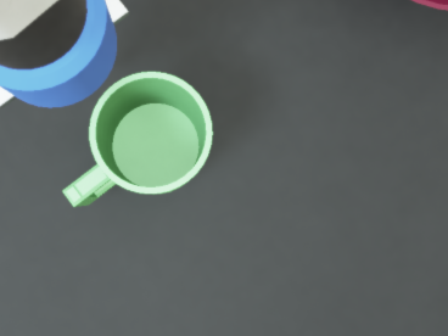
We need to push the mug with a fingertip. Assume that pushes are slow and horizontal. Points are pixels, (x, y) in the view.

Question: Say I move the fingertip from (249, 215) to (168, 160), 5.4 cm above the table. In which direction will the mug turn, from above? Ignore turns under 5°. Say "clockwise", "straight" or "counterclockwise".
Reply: straight

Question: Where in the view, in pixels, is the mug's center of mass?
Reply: (146, 146)

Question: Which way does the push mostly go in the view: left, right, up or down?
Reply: left
